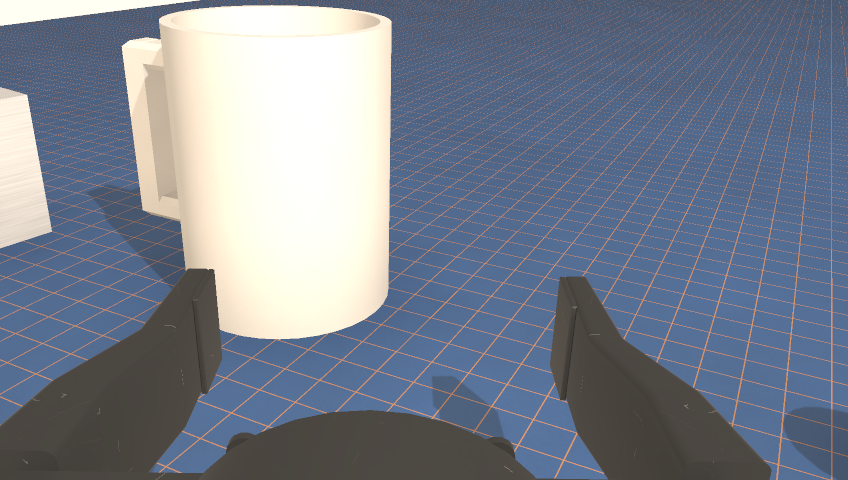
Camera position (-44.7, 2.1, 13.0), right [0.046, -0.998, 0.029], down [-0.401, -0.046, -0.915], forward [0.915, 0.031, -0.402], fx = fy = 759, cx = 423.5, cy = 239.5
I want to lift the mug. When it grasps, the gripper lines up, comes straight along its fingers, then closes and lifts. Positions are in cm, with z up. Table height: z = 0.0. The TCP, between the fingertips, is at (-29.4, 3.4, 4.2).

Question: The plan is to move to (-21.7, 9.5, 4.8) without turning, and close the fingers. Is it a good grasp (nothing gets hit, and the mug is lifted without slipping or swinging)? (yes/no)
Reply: no
